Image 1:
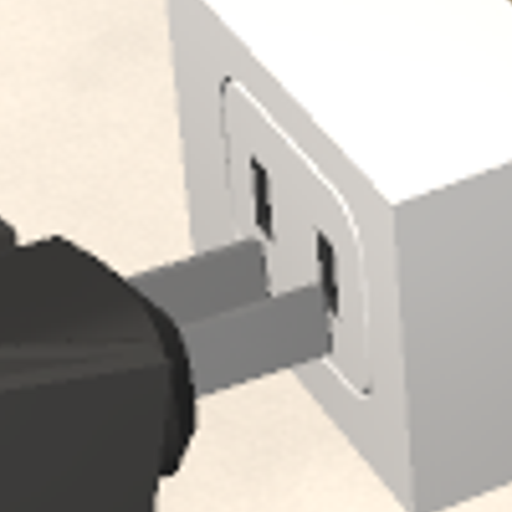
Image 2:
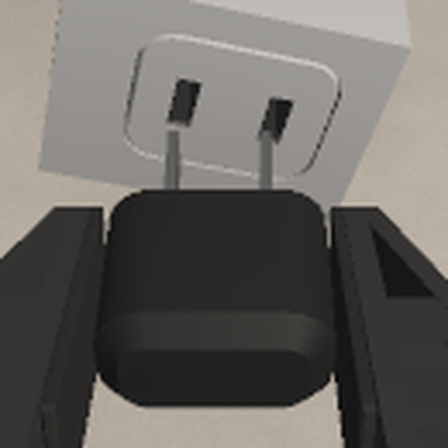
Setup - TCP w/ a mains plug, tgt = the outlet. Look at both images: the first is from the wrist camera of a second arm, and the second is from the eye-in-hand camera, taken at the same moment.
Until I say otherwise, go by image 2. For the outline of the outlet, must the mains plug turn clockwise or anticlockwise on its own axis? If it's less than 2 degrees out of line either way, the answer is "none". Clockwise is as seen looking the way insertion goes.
clockwise
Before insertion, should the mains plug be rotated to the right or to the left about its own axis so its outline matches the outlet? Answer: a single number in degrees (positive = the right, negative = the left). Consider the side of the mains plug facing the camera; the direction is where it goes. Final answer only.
+14
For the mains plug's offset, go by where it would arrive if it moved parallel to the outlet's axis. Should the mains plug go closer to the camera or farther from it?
Closer
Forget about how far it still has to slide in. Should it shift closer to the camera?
Yes
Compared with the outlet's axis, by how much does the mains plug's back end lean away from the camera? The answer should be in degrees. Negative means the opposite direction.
-3
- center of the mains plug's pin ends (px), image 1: (295, 293)
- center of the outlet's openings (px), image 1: (294, 235)
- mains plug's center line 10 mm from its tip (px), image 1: (194, 326)
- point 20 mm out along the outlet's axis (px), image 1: (87, 311)
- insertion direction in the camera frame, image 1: [0.90, -0.28, 0.34]
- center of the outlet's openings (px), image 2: (229, 112)
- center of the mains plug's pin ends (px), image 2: (219, 146)
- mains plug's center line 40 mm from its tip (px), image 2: (214, 374)
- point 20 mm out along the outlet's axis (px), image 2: (226, 219)
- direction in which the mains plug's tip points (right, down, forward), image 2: [0.00, -0.71, 0.70]
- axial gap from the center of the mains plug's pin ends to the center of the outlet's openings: 0.4 mm
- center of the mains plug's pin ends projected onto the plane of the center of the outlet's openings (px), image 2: (220, 145)
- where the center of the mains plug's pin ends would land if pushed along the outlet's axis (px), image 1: (299, 292)
